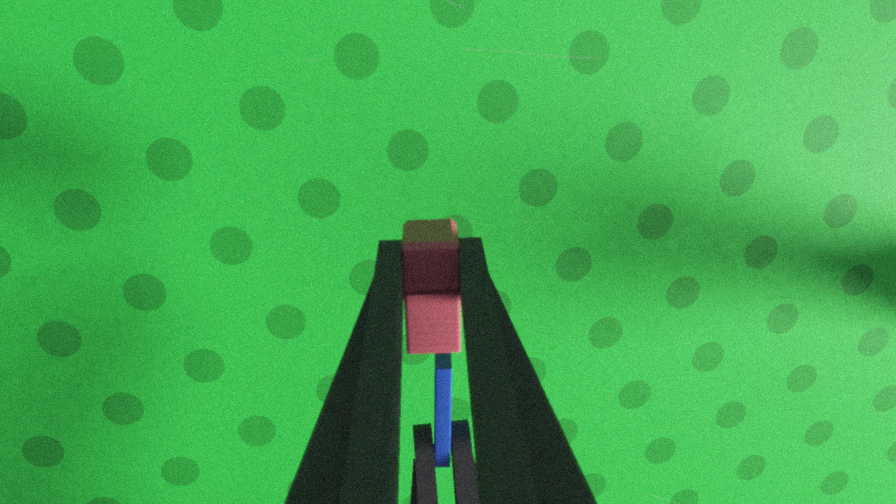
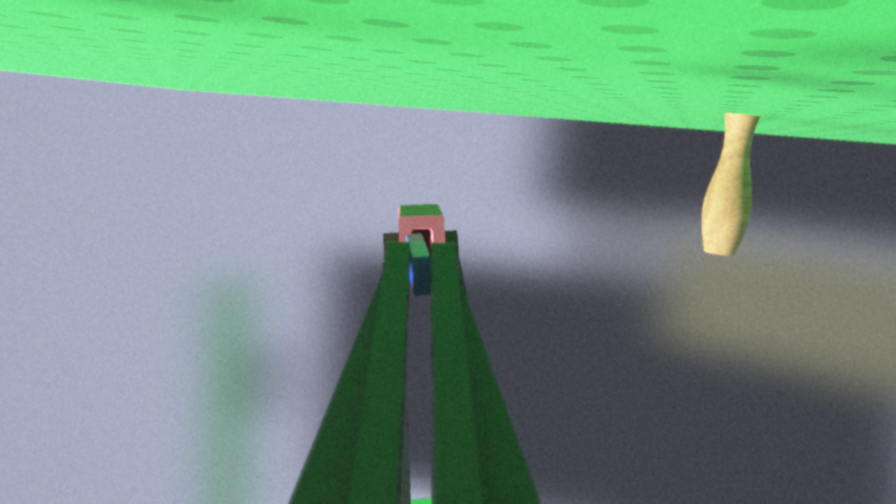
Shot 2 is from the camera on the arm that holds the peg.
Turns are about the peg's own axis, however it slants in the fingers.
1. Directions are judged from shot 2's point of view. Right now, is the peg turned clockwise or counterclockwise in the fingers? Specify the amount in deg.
counterclockwise, 4°
